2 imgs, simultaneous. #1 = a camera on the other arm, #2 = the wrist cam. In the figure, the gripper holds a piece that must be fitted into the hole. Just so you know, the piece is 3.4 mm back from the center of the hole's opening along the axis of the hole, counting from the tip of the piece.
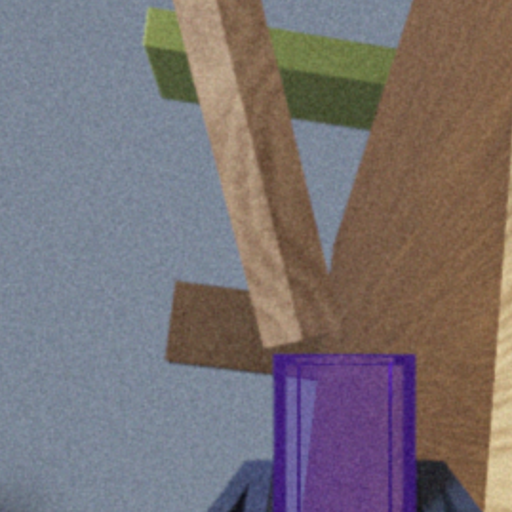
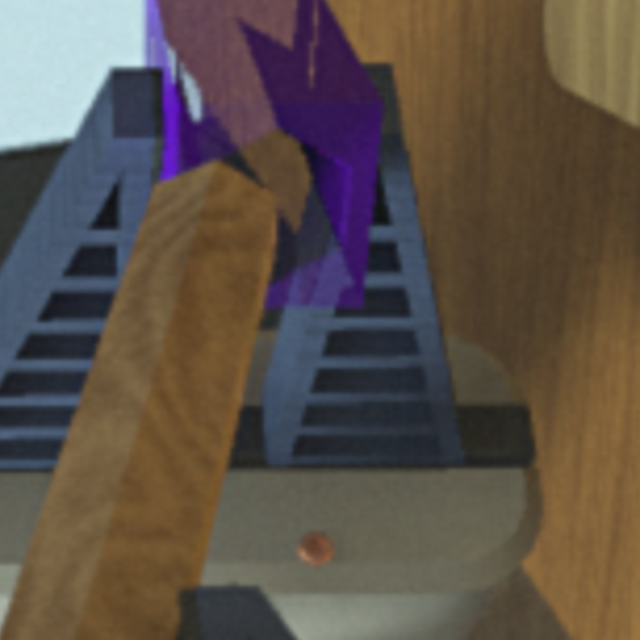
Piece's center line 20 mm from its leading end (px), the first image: (268, 196)
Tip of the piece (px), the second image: (214, 221)
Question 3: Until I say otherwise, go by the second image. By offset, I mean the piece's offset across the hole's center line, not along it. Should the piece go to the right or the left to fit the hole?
It should go to the right.
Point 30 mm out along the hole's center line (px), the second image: (325, 366)
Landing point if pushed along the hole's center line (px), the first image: (303, 360)
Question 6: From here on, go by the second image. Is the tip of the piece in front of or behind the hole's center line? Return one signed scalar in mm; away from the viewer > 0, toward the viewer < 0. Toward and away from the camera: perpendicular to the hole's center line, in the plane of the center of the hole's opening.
-2.0
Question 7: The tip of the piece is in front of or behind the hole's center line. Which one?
In front
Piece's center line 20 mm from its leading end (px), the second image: (175, 358)
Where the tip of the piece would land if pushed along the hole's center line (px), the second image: (211, 206)
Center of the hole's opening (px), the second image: (273, 209)
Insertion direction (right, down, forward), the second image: [0.01, -0.51, 0.86]
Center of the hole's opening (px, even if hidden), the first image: (344, 360)
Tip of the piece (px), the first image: (303, 336)
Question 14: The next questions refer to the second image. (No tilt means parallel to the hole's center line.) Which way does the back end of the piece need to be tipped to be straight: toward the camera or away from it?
The back end needs to be tipped toward the camera.
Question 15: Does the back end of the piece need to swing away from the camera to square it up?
No
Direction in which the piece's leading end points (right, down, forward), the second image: [0.25, -0.65, 0.72]
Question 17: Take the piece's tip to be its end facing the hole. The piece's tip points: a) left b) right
b
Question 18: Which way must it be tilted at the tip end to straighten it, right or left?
left
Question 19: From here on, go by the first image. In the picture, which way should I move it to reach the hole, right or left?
right
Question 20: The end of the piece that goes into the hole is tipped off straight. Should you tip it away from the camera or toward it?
toward
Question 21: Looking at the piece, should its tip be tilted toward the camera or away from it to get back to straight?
toward
